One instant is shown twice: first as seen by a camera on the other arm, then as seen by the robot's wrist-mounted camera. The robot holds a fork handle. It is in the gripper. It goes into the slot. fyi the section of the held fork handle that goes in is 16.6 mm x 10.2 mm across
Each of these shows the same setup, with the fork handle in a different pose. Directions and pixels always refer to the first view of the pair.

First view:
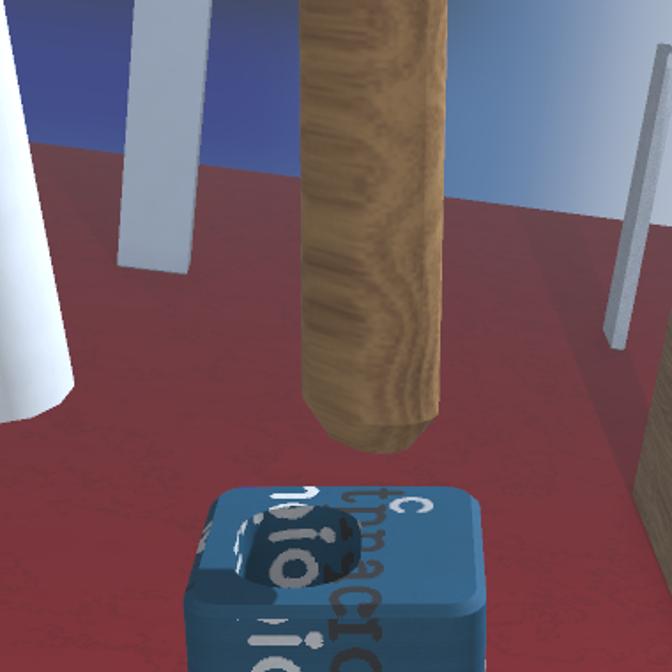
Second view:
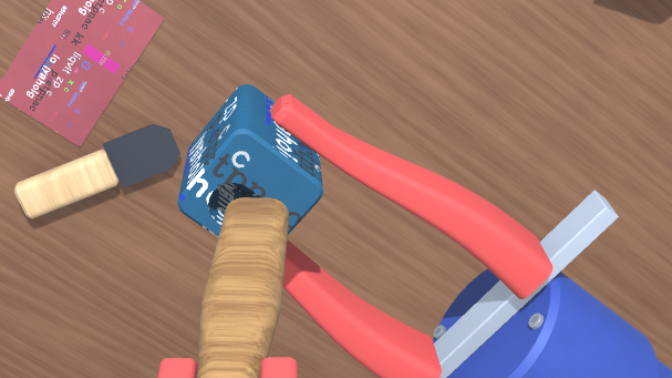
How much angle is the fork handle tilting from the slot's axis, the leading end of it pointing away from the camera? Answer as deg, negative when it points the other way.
-4

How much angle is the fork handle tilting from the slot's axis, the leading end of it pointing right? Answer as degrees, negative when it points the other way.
-1

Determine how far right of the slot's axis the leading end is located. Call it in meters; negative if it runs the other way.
0.0078

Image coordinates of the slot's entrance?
[298, 544]

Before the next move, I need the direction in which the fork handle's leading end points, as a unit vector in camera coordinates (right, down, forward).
[-0.03, 0.94, 0.33]

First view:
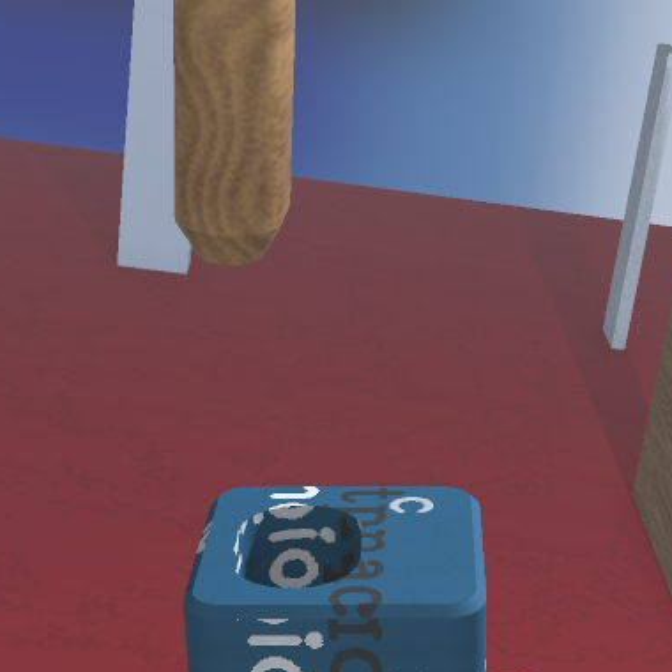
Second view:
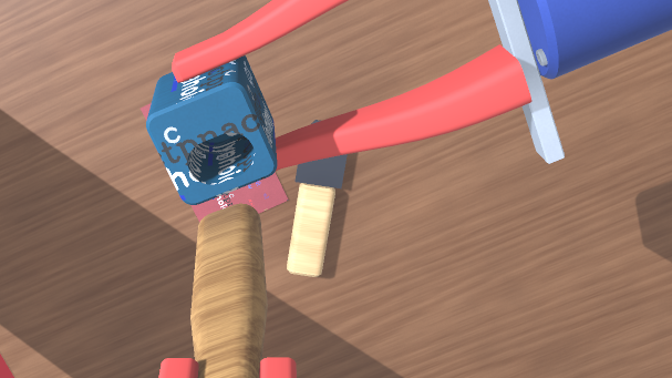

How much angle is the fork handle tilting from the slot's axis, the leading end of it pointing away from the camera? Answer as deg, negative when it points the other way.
3

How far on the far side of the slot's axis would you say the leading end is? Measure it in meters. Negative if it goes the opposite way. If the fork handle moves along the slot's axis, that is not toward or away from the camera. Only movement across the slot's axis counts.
-0.0002

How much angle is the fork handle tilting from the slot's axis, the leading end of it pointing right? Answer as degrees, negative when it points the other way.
-3

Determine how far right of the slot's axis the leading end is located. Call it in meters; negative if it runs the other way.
-0.0053

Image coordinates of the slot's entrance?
[298, 544]

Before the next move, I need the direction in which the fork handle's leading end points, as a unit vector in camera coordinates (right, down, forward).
[-0.08, 0.90, 0.44]
